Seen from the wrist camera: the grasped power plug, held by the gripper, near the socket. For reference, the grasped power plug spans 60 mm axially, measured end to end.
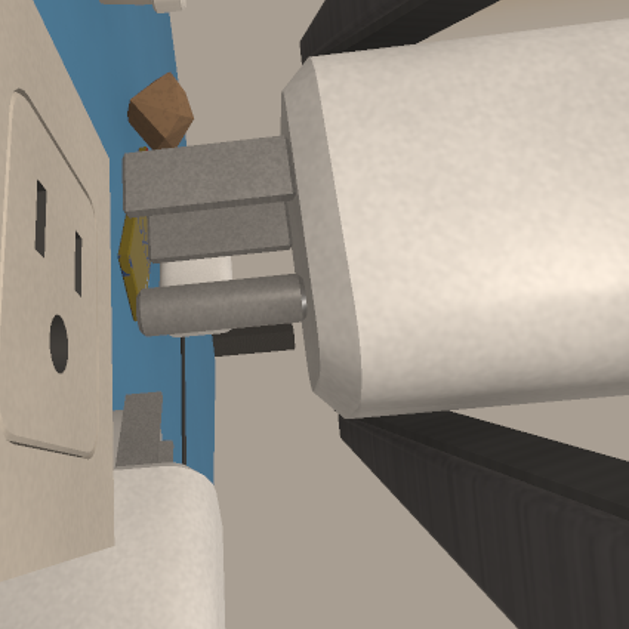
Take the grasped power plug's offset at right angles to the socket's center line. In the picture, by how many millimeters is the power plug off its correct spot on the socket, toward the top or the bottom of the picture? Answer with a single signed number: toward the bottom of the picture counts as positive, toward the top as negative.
-2.3 mm
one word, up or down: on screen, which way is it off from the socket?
up
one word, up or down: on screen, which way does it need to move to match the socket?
down
